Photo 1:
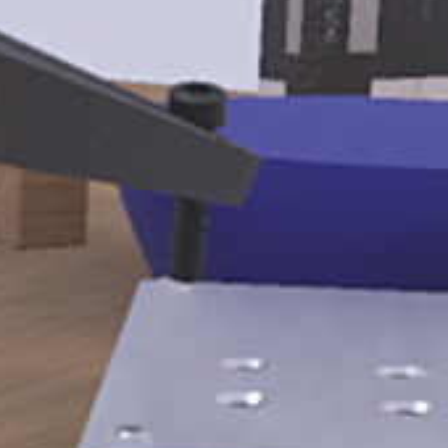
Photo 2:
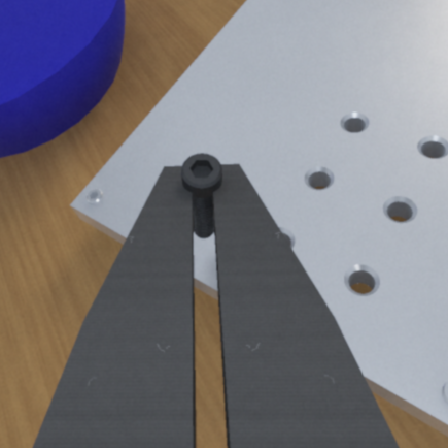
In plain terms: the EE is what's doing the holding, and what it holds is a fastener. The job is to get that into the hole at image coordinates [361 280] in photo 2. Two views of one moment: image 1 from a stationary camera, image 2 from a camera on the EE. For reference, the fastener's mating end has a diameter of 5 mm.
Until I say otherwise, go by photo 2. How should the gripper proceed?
Swing the fastener's top 10.7° to the left and 6.6° further from the camera, pivoting on its lower end. Move the fastener 31 mm to the right and 14 mm nearer to the camera. Then guide it straight in.
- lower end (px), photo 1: (184, 277)
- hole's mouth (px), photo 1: (244, 399)
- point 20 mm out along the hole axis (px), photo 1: (253, 237)
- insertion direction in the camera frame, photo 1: [-0.02, 0.96, 0.27]
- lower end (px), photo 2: (203, 229)
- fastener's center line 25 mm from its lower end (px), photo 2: (201, 172)
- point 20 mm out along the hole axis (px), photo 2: (363, 233)
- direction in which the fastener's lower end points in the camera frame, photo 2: [0.07, 0.54, 0.84]
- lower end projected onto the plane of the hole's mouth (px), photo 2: (211, 247)
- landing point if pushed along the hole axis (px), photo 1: (182, 340)
